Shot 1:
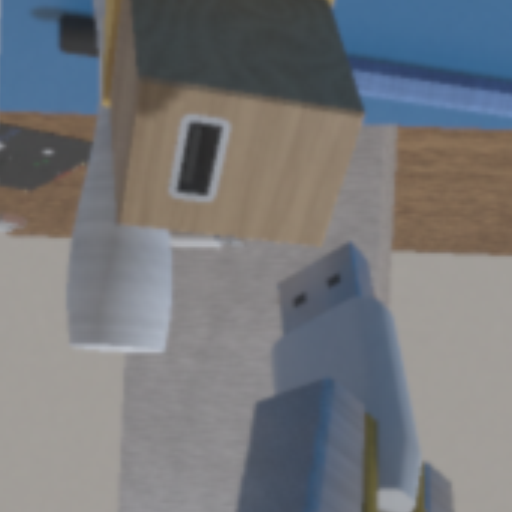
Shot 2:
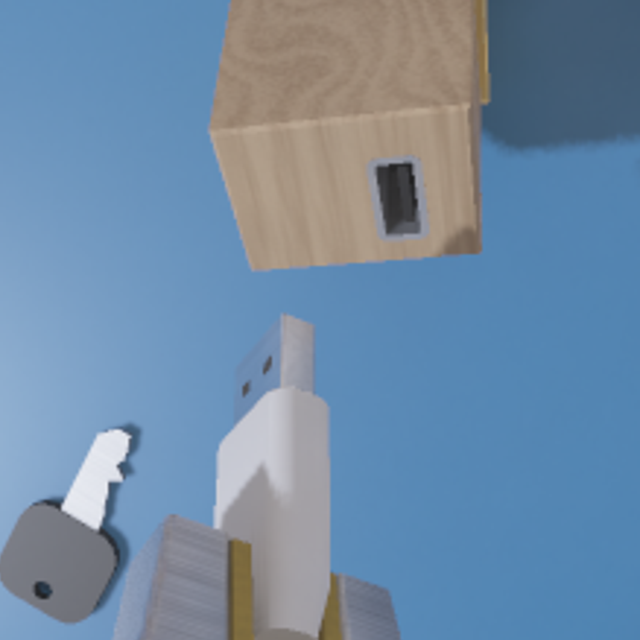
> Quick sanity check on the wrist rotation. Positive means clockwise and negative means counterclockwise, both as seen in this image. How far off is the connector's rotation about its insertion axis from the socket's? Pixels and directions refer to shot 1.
41°
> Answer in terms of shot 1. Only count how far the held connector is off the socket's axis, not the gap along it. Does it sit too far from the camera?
Yes.
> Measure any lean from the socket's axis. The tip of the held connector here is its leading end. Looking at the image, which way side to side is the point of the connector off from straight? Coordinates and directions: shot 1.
Right
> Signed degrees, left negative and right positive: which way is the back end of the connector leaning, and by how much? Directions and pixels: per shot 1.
-4°
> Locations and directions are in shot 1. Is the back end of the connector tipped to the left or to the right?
left
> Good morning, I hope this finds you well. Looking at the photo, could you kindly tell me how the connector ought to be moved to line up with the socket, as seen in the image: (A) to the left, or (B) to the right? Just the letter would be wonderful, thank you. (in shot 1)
A
